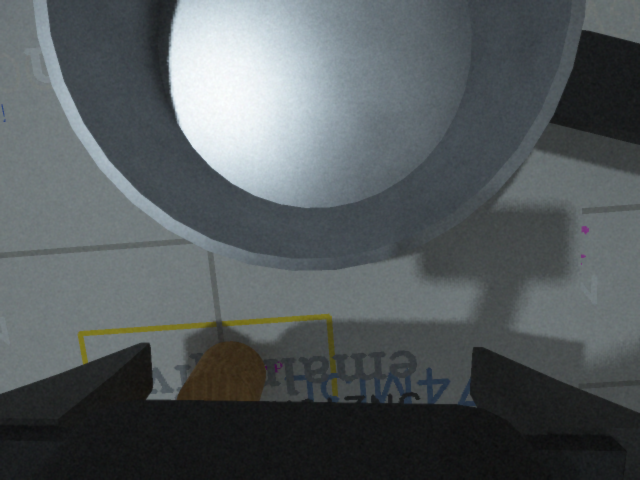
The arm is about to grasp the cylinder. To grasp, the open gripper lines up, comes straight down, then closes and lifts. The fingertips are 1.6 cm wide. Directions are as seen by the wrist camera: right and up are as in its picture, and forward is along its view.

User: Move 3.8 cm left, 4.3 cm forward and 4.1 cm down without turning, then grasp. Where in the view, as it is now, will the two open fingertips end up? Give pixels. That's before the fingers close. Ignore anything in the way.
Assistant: (98, 435) and (343, 439)

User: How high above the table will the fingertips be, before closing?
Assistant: 1.2 cm

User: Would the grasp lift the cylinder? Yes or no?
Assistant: No
